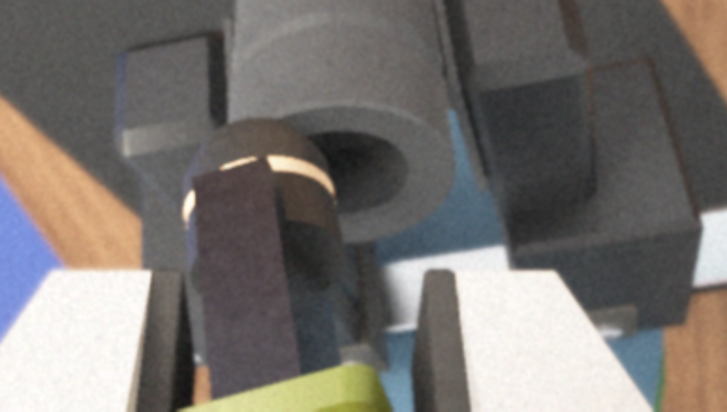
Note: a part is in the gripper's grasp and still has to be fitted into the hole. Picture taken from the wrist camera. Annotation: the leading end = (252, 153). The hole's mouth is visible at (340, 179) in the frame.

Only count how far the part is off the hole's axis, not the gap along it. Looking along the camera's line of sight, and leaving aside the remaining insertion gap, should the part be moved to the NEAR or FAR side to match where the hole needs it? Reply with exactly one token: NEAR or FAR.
FAR
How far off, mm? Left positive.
7.8 mm
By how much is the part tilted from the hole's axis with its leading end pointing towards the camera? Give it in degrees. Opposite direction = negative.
-1
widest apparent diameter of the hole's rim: 137 px
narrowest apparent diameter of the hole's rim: 84 px
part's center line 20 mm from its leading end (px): (284, 374)
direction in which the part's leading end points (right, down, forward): [-0.15, -0.63, 0.76]
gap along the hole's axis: 1.9 mm
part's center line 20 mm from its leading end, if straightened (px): (242, 379)
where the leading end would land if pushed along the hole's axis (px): (253, 135)
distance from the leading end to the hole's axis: 9.9 mm
